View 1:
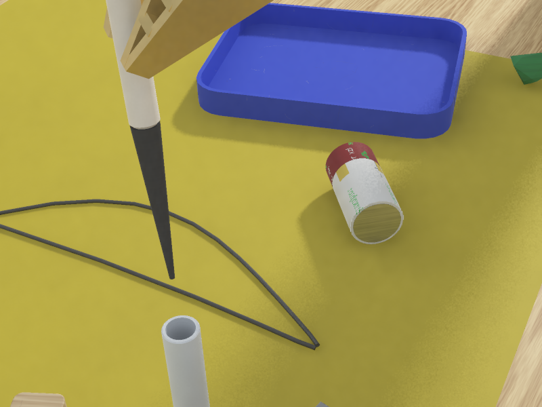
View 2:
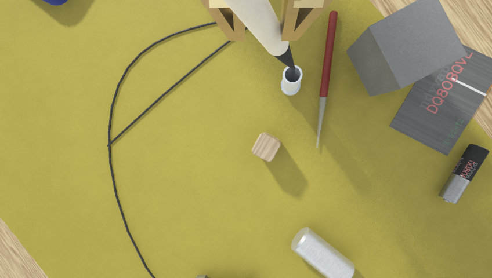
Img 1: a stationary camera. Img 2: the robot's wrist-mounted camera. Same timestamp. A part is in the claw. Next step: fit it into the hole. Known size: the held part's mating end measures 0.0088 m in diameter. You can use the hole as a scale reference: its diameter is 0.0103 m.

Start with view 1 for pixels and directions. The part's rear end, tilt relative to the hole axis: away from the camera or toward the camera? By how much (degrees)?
Away, 9°
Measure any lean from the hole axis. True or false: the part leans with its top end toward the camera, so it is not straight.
False
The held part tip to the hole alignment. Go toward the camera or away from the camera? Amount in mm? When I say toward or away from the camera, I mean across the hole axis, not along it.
0.0 mm
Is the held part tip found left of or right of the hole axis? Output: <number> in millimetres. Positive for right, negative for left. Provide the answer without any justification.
-0.3
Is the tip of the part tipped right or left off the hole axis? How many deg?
Right, 2°
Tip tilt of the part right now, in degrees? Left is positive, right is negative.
-2°
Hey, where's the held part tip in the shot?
[172, 277]
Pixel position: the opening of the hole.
[180, 328]
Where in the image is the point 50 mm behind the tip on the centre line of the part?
[147, 137]
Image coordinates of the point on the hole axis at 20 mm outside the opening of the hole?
[174, 285]
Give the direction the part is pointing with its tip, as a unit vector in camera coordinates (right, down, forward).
[0.09, 0.86, 0.50]
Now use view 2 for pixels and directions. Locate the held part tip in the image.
[293, 68]
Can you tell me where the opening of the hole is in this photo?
[292, 74]
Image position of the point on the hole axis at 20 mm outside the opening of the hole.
[293, 69]
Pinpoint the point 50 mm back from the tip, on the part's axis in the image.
[279, 47]
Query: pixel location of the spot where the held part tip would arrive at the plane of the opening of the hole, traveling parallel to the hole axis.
[292, 75]
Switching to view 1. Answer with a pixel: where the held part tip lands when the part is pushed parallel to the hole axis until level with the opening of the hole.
[179, 328]
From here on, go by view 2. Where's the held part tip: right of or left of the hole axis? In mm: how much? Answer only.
0.0 mm
